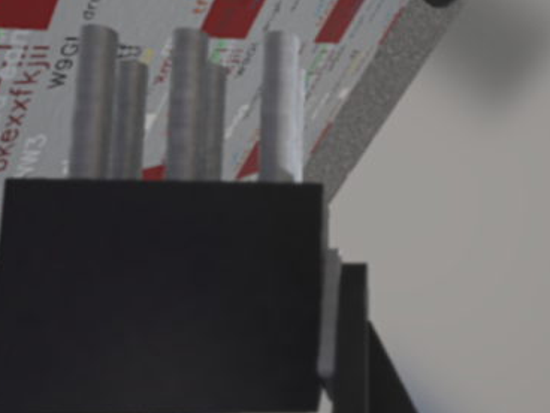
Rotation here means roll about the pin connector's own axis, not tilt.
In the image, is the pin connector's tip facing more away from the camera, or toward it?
away
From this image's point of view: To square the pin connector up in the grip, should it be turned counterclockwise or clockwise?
counterclockwise
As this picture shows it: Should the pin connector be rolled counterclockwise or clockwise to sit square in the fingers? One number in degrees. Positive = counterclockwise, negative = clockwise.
4
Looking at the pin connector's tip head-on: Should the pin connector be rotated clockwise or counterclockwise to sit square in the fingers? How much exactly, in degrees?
4° clockwise
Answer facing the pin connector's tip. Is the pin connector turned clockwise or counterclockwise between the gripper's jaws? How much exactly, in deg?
4° counterclockwise
